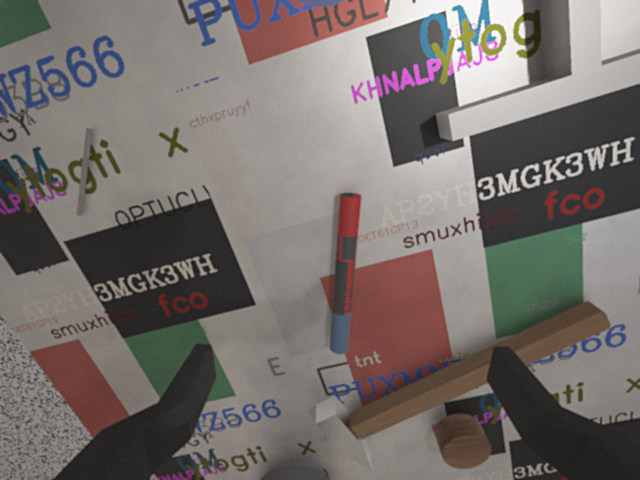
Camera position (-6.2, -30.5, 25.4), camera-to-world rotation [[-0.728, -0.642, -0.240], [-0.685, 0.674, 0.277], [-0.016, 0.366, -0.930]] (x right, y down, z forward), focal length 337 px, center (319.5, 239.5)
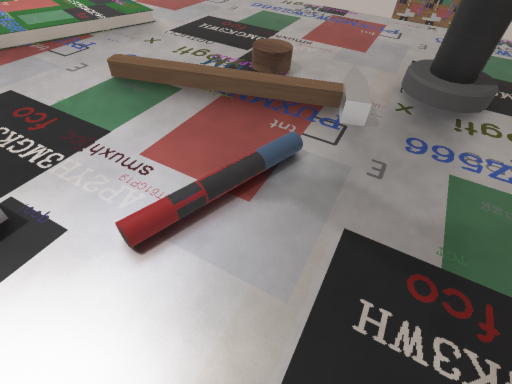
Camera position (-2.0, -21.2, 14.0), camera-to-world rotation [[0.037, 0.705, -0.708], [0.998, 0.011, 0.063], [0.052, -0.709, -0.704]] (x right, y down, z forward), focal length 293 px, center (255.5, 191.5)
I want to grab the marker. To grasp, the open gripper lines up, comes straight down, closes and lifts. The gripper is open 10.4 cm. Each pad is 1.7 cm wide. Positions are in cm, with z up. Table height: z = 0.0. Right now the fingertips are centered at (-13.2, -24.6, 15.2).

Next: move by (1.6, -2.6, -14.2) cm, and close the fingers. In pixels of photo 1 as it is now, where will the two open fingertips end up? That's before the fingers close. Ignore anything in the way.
(277, 194) and (418, 194)

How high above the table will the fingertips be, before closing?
1.0 cm

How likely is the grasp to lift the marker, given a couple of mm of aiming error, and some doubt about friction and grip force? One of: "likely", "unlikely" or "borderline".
borderline
